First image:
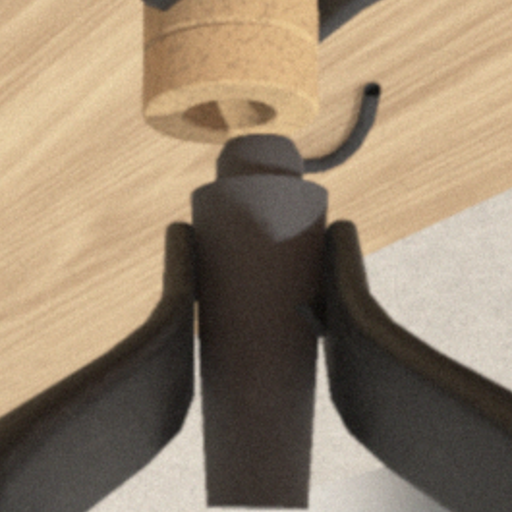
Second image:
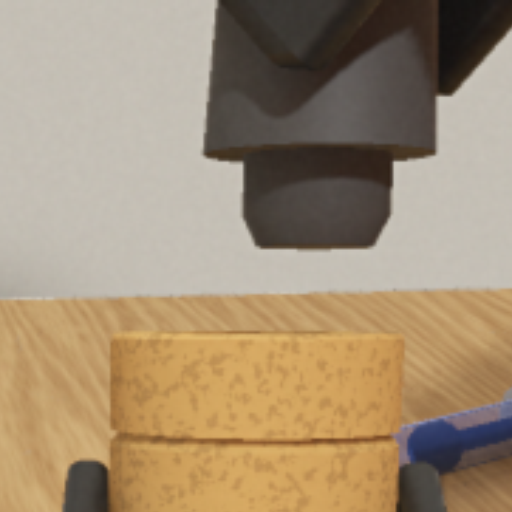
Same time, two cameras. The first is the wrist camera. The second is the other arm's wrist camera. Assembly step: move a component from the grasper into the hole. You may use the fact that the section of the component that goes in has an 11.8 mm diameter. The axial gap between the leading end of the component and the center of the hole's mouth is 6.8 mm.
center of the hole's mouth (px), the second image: (256, 332)
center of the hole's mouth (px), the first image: (229, 116)
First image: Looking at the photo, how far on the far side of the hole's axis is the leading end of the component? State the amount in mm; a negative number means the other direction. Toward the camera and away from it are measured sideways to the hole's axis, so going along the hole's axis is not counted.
-7.4
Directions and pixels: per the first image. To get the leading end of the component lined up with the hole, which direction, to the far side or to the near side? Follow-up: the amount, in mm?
far side, 7.4 mm
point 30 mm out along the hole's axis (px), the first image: (230, 324)
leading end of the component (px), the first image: (259, 144)
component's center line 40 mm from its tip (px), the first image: (257, 441)
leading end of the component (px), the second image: (314, 247)
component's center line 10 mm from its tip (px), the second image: (320, 117)
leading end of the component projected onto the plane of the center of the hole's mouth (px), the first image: (258, 96)
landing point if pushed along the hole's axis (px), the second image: (311, 334)
